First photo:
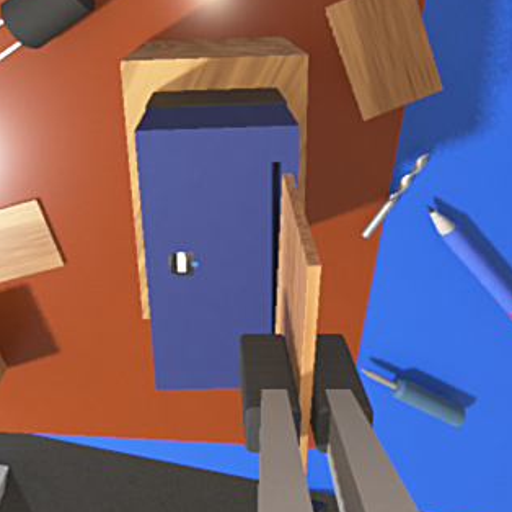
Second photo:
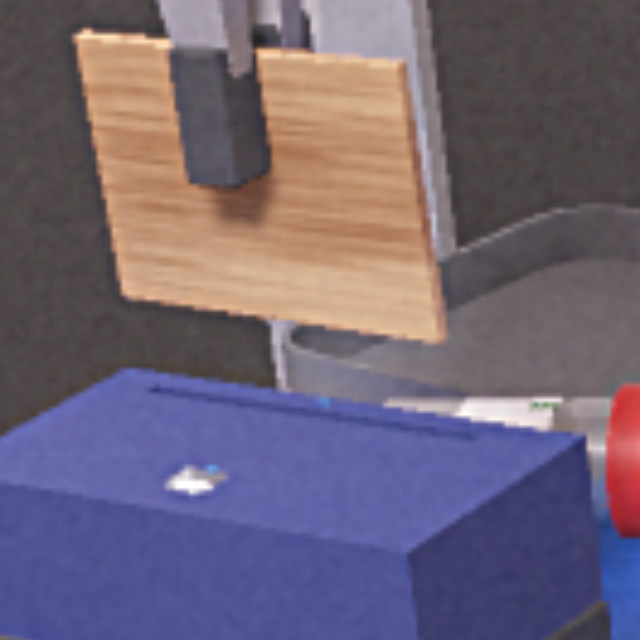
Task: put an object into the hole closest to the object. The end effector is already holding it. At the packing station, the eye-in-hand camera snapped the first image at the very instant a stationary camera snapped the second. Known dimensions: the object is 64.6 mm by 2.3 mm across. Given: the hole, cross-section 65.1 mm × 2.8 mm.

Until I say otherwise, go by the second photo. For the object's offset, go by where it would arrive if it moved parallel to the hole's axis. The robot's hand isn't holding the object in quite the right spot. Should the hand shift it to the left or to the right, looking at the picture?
It should shift it to the right.
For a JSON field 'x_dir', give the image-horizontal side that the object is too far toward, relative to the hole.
left
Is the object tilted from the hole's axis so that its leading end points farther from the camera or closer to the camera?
farther
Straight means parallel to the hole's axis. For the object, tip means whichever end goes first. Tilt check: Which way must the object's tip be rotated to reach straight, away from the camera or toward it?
The tip must be rotated 2° toward the camera.
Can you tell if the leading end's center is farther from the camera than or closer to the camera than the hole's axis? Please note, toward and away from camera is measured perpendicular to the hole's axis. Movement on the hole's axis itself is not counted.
farther
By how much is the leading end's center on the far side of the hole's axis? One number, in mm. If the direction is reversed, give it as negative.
+1.5
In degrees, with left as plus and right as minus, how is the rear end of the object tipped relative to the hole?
+2°
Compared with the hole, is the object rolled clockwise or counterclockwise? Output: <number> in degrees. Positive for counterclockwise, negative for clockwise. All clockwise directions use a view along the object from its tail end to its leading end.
-2
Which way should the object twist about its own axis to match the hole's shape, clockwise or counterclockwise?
counterclockwise
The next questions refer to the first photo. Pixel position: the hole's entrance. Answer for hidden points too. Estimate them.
[275, 260]
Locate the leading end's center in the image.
[281, 282]
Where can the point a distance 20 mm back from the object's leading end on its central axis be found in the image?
[290, 330]
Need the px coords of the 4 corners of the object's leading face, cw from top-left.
[282, 174], [291, 174], [281, 376], [273, 376]
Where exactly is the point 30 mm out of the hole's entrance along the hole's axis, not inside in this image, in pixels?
[291, 324]
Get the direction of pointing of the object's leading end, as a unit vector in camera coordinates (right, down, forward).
[0.04, -0.29, 0.96]
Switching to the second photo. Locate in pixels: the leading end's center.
[280, 317]
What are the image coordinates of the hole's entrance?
[309, 412]
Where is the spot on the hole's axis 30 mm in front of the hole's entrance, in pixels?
[285, 233]
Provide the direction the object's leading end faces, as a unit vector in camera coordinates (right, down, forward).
[0.16, 0.90, 0.40]
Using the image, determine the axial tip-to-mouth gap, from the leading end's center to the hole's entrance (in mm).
16.0
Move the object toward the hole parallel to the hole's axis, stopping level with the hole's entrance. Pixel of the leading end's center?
[293, 411]
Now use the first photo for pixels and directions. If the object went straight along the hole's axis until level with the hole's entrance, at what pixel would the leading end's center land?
[274, 252]
